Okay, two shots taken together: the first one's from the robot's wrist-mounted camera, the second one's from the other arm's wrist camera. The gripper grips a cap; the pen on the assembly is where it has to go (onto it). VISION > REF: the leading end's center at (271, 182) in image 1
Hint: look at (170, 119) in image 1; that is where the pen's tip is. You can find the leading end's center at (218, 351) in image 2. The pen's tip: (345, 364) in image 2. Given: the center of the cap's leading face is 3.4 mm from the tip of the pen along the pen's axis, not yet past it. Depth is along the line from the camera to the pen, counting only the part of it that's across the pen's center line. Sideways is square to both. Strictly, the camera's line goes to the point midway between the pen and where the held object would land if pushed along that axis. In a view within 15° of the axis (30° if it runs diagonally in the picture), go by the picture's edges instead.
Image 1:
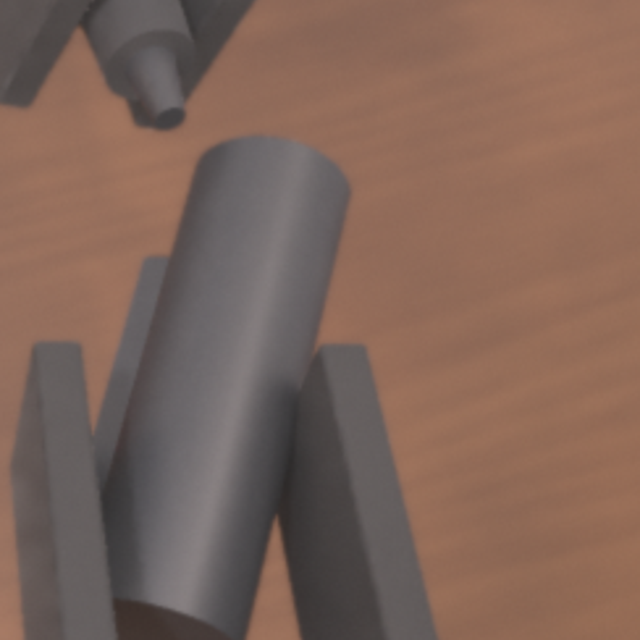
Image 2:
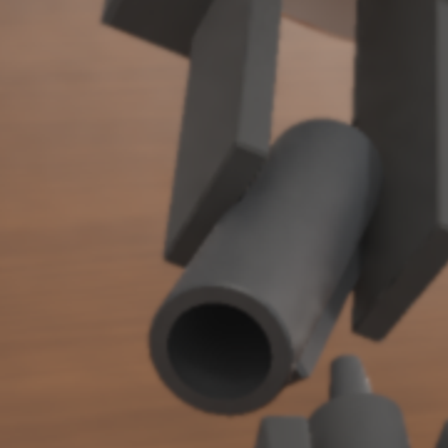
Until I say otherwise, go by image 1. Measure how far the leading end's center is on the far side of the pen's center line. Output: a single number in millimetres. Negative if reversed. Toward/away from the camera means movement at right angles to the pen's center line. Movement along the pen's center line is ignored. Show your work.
Image 1: leading end at (271, 182), pen at (170, 119)
Image 2: leading end at (218, 351), pen at (345, 364)
Let g be the gap along the axis, d the offset away from image 1's camera, and s the offset to the right in image 1
s ≈ 6.1 mm
In image 1 it looks 8.8 mm out along the axis: 0.75 g + 0.66 d - 0.02 s = 8.8
In image 2 it looks 3.2 mm out along the axis: 0.77 g - 0.3 d + 0.56 s = 3.2
Solving: g = 3.5 mm, d = 9.6 mm
So: 9.6
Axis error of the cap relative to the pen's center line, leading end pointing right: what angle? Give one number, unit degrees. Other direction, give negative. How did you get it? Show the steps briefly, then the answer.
Leading end at (271, 182)
30 mm back along its center line: (197, 471)
If it were straight, that would be at (385, 452)
The difference has a component of 182.1 px left
At about 12.54 px/mm, that's 182.1 / 12.54 = 14.5 mm
Its tail end leans asin(14.5 / 30) = 29° that way, so its leading end points right
So: 29
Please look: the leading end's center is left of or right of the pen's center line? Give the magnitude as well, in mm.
Right, 6.1 mm
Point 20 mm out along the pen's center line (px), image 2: (322, 209)
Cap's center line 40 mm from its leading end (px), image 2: (312, 194)
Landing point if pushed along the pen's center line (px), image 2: (221, 379)
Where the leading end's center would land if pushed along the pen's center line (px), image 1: (260, 155)
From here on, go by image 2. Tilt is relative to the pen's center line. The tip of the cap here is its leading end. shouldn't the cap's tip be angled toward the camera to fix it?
no
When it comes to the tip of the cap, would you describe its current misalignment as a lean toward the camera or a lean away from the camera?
Toward
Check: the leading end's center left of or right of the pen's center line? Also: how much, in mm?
Left, 11.3 mm
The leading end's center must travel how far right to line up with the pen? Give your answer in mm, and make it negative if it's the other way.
11.3
